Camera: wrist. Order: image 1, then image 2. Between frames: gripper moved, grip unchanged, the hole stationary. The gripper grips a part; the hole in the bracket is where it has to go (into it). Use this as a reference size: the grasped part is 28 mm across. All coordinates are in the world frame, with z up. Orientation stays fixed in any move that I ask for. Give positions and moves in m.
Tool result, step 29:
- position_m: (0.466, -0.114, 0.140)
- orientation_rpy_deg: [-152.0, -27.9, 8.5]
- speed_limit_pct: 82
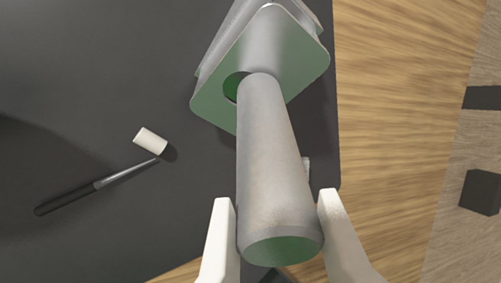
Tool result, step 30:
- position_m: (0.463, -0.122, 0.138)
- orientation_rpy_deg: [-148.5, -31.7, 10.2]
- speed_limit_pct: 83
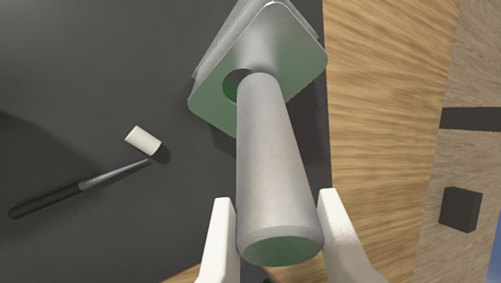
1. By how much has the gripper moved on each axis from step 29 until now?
(-0.003, -0.008, -0.002)
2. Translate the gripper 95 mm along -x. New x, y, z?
(0.368, -0.122, 0.138)
